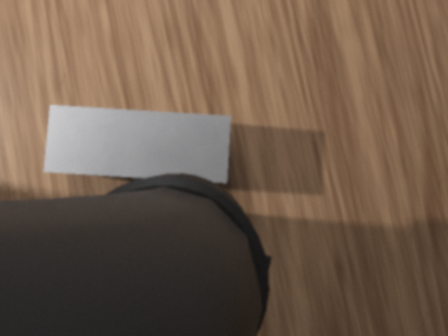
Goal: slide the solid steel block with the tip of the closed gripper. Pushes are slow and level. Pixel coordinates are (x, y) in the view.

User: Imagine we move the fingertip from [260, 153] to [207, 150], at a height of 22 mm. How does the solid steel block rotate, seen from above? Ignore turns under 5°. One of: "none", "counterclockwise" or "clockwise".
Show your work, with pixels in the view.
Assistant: In the view, it goes mostly left.
The center of mass is at [144, 145].
The push's line passes through the center of mass.
Pushing left, through the center of mass, slides it with almost no turn.
Answer: none
